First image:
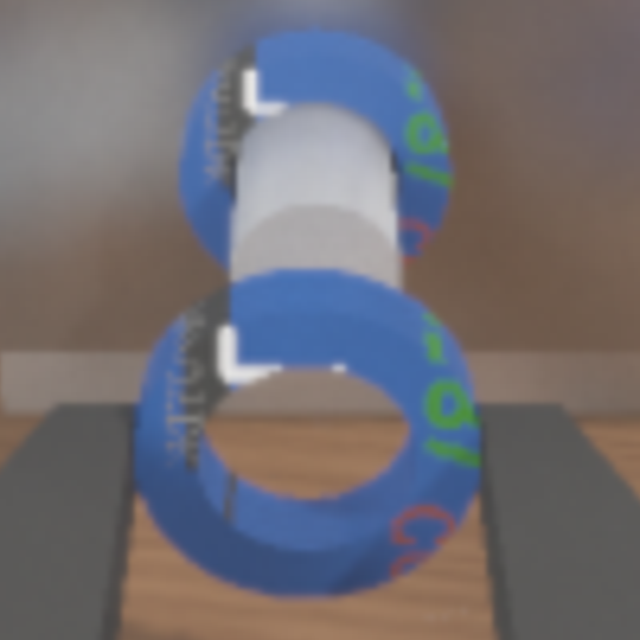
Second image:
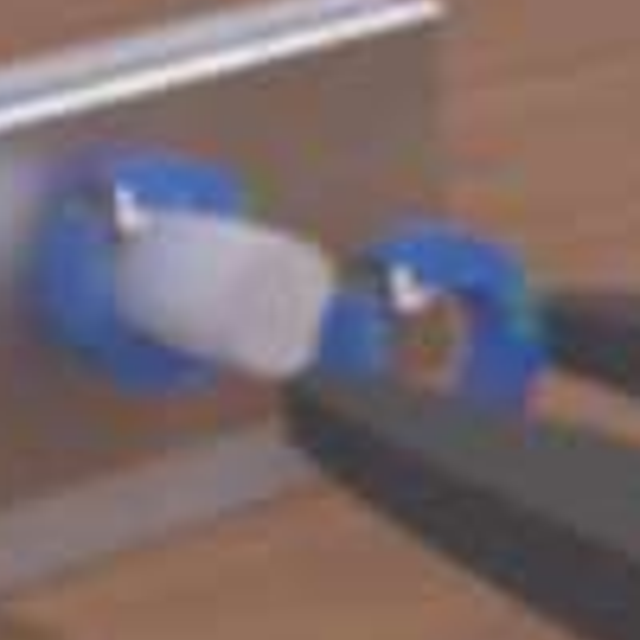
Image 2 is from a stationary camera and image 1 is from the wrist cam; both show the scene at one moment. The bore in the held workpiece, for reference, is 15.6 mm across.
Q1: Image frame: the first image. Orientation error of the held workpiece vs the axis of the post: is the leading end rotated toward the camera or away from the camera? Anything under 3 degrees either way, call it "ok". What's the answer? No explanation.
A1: ok
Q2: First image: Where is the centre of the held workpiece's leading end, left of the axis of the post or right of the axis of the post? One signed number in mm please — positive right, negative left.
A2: -0.7
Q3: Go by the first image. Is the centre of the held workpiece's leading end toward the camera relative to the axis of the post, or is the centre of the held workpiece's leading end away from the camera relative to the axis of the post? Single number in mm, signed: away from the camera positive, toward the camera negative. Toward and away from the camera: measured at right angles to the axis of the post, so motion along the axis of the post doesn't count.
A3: 0.2
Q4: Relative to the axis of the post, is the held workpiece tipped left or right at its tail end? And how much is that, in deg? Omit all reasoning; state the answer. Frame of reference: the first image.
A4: 0 degrees
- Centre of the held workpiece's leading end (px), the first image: [307, 411]
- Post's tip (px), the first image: [315, 278]
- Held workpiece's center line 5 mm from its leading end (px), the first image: [307, 450]
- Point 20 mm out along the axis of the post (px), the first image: [316, 415]
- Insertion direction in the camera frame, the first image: [0.00, -0.42, 0.91]
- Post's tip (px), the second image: [282, 308]
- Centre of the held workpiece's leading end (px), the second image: [406, 348]
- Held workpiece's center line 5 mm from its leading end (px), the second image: [441, 359]
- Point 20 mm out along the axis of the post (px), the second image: [417, 346]
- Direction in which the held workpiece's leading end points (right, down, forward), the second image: [-0.54, -0.19, 0.82]
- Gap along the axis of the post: 19.2 mm
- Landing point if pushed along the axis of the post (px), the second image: [277, 311]
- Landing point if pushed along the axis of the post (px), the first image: [307, 280]
